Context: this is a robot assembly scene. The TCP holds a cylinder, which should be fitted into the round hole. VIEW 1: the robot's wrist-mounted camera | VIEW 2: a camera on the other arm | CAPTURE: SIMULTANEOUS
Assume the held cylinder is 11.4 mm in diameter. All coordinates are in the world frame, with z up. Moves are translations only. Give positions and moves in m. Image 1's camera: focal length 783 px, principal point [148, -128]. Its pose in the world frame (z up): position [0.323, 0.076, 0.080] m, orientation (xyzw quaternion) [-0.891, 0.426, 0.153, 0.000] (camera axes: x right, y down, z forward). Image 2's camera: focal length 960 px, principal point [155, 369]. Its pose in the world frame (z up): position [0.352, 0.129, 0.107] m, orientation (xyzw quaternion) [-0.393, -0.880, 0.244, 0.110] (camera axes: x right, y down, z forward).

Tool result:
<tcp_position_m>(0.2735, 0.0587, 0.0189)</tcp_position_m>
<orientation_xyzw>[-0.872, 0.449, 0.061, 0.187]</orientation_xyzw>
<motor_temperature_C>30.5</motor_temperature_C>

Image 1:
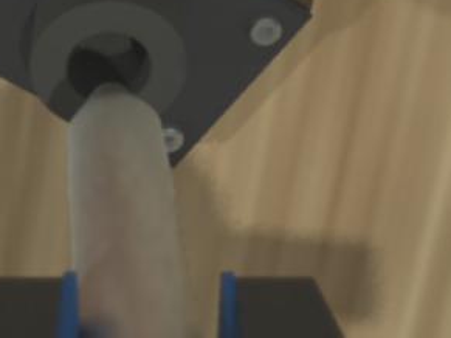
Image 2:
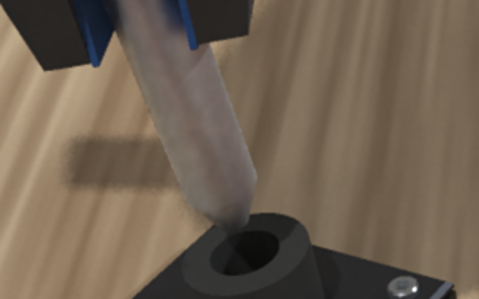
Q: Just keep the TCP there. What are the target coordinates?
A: (0.2735, 0.0587, 0.0189)

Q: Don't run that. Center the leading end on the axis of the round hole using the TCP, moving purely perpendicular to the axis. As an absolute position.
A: (0.2735, 0.0587, 0.0189)
